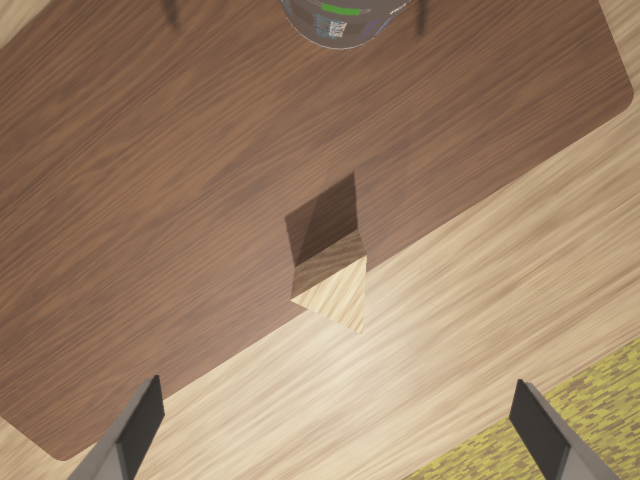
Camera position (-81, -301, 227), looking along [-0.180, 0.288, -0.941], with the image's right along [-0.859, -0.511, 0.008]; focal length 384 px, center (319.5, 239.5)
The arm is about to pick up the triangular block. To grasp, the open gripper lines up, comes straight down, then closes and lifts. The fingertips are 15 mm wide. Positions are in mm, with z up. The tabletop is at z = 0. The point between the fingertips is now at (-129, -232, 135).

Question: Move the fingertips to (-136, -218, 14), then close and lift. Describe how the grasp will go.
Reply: It's held firmly, and lifts cleanly.

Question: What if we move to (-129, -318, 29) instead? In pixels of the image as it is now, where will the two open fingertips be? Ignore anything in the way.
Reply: (312, 119) and (523, 123)

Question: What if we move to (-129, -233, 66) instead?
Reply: (219, 287) and (442, 290)

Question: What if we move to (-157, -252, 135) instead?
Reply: (276, 388) and (626, 392)

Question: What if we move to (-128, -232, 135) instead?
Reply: (160, 394) and (511, 397)

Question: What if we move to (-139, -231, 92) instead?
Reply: (225, 330) and (480, 334)

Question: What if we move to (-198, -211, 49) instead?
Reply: (321, 361) and (508, 363)

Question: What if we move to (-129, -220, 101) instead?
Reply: (182, 354) and (450, 357)
